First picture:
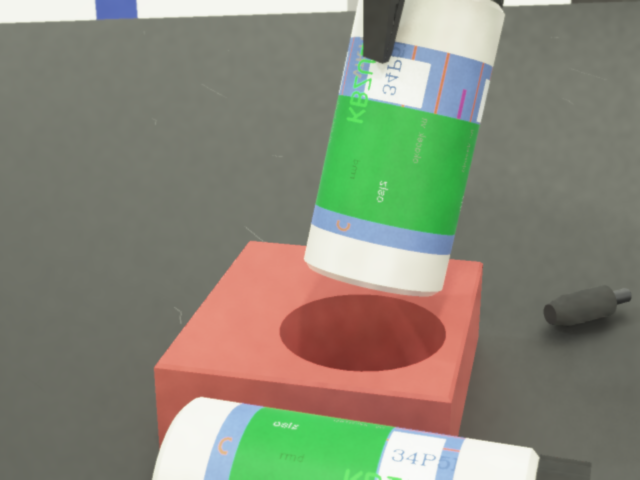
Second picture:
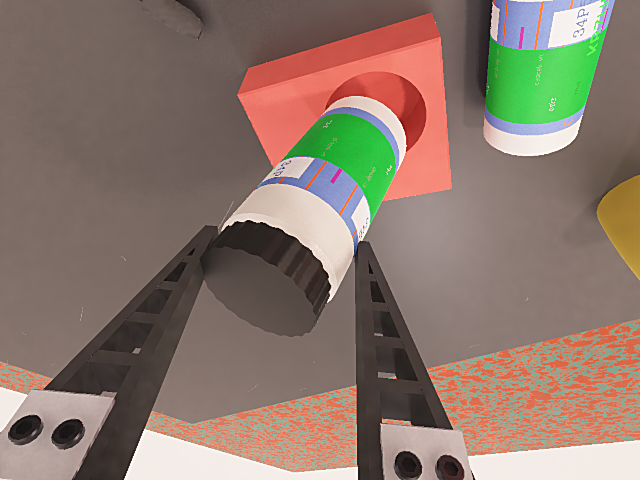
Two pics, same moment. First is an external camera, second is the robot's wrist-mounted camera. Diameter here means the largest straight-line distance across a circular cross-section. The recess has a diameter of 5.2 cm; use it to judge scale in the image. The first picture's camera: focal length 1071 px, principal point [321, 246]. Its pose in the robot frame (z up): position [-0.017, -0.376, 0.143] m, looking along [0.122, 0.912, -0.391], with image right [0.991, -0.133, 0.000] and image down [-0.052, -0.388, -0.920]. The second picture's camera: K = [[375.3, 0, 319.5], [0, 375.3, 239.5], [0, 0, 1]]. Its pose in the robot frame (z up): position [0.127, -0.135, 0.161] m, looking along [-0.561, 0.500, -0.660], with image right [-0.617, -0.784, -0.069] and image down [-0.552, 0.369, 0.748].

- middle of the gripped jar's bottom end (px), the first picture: [371, 279]
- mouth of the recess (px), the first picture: [362, 330]
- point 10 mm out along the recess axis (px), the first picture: [363, 301]
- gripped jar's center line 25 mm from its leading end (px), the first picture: [388, 201]
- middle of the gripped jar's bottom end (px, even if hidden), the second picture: [362, 138]
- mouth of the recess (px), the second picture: [374, 122]
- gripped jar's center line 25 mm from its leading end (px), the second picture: [343, 166]
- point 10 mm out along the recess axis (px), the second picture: [374, 133]
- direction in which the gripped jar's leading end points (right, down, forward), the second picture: [0.40, -0.66, 0.63]
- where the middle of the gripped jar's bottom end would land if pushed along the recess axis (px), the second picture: [362, 122]
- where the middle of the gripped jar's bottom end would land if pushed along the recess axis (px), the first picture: [370, 322]
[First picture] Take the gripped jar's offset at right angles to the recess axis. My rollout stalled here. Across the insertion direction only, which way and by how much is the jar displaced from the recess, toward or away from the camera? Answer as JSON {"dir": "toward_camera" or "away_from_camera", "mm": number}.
{"dir": "away_from_camera", "mm": 5.4}
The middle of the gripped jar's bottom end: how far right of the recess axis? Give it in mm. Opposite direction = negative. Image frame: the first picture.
2.6
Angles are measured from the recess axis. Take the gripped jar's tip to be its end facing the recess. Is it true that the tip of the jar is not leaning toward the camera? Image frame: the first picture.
No
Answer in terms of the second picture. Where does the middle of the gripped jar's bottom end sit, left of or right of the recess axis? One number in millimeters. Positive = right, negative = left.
-5.9
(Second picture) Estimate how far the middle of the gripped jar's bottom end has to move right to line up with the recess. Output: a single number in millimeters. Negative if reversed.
5.9
